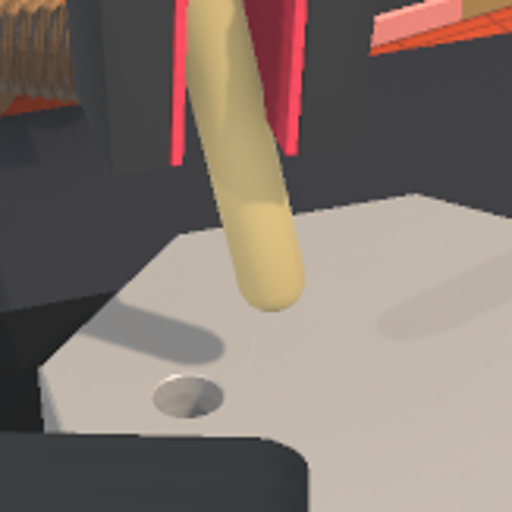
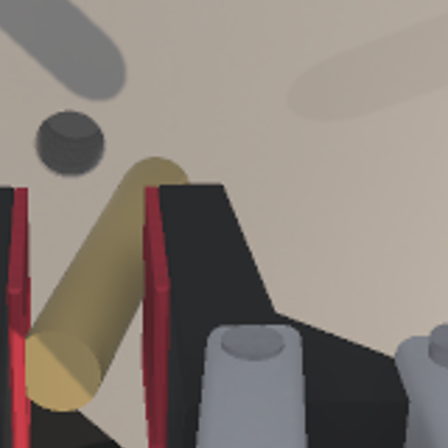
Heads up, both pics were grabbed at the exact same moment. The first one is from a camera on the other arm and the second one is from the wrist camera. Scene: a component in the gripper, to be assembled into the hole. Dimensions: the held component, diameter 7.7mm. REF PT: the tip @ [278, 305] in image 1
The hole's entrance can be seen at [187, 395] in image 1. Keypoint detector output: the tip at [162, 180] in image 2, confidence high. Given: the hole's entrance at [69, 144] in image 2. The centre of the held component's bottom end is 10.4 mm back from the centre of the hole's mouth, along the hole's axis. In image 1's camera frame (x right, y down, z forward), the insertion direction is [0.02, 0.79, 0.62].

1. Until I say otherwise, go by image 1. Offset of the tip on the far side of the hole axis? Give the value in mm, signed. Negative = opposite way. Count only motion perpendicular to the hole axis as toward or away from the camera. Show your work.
Image 1: tip at [278, 305], hole at [187, 395]
Image 2: tip at [162, 180], hole at [69, 144]
Let g be the gap along the axis, d the offset away from image 1's camera, and s the offset to the right in image 1
s ≈ 10.6 mm
In image 1 it looks 9.8 mm out along the axis: 0.8 g + 0.6 d - 0.02 s = 9.8
In image 2 it looks 2.1 mm out along the axis: 0.39 g - 0.92 d + 0.06 s = 2.1
Solving: g = 10.4 mm, d = 2.8 mm
So: 2.8
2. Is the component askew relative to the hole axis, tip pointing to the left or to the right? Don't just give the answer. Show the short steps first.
Tip at [278, 305]
30 mm back along its center line: [222, 77]
If it were straight, that would be at [275, 71]
The difference has a component of 53.0 px to the left
At about 9.53 px/mm, that's 53.0 / 9.53 = 5.6 mm
Its rear end leans asin(5.6 / 30) = 11° that way, so its tip points to the right
So: right
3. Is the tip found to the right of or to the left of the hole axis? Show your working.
Tip at [278, 305], hole at [187, 395]
Gap along the axis ≈ 10.4 mm
Pushed straight in, it lands at [278, 378]
Its miss has a component of 91.5 px to the right
Scale that way ≈ 8.63 px/mm
Offset = 91.5 / 8.63 = 10.6 mm
So: right
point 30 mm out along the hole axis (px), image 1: [177, 173]
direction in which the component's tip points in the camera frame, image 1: [0.21, 0.77, 0.60]
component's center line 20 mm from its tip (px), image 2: [123, 251]
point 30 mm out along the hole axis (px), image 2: [49, 260]
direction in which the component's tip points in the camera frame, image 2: [0.27, -0.44, 0.86]
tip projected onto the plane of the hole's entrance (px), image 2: [163, 143]
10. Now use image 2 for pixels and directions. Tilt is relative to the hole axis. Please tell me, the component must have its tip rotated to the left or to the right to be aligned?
To the left.
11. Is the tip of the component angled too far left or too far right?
Too far right
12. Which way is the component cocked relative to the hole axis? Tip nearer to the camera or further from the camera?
further
